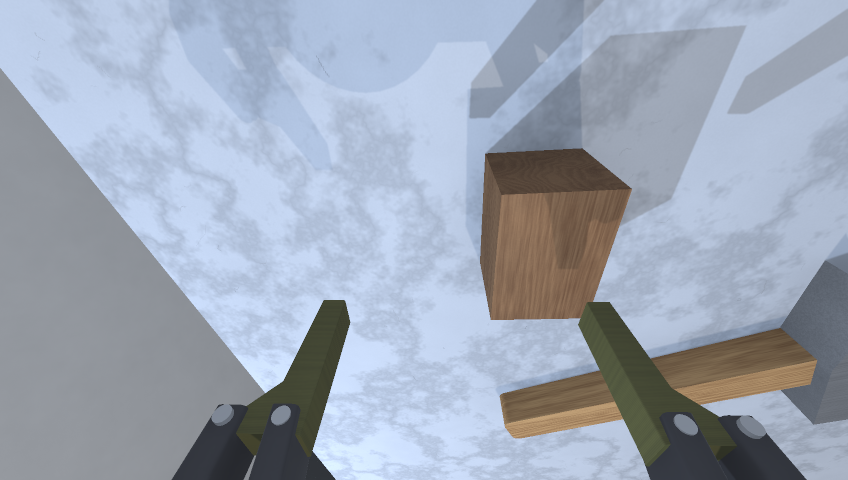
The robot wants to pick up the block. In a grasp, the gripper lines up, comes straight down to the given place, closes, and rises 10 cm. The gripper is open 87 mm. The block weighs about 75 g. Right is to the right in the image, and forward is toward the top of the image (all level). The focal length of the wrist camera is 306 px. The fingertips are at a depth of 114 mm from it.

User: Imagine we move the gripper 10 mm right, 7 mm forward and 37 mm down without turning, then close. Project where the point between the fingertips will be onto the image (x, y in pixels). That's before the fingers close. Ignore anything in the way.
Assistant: (480, 241)

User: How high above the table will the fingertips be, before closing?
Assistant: 26 mm

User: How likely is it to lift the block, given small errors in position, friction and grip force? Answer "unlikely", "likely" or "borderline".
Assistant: unlikely
